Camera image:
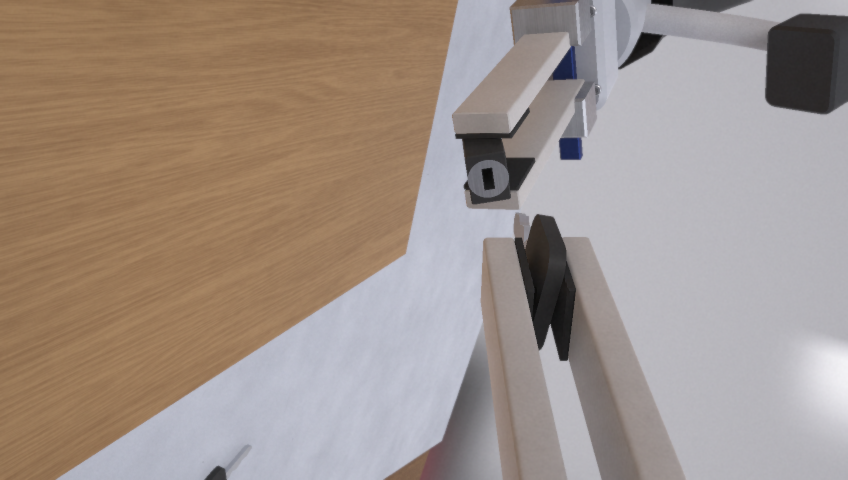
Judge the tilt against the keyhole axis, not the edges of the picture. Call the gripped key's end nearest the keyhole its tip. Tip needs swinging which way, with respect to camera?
Toward the camera.
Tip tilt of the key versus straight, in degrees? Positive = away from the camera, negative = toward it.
+5°
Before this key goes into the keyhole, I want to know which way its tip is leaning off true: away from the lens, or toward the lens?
Away from the lens
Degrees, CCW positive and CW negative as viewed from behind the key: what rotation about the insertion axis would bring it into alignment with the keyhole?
20°
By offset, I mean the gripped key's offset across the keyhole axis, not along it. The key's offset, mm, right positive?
6.4 mm
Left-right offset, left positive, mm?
-6.4 mm
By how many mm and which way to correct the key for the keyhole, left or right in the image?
6.4 mm left
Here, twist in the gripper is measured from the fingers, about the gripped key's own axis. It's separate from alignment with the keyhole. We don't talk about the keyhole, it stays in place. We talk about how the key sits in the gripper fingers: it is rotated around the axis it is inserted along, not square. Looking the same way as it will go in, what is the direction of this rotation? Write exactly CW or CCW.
CW
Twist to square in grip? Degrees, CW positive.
-10°
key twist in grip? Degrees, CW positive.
+10°
